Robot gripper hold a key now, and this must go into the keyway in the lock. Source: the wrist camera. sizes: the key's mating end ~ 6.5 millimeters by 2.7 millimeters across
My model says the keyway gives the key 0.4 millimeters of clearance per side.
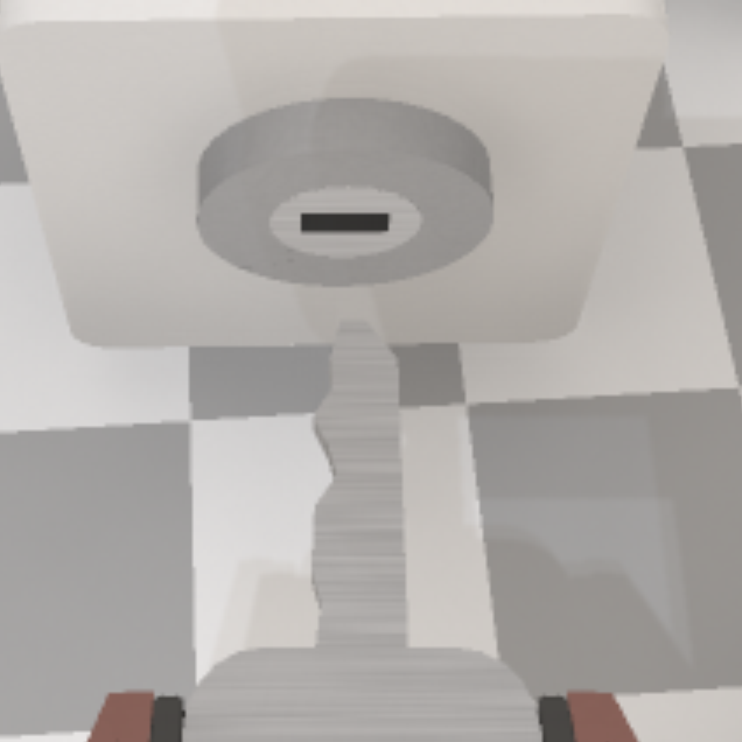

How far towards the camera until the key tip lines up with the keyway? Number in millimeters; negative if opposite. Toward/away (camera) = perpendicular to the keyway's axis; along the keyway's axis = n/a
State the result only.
-5
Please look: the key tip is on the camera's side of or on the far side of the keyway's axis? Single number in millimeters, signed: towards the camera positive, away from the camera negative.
5
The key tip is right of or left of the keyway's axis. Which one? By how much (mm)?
0 mm
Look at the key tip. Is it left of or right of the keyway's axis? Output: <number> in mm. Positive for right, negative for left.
0
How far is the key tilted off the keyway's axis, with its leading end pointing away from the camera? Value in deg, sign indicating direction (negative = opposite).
0
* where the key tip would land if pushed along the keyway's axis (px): (347, 195)
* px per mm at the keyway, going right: 12.2
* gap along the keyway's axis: 11 mm
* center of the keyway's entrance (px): (345, 222)
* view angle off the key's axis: 67 deg
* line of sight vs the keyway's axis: 63 deg
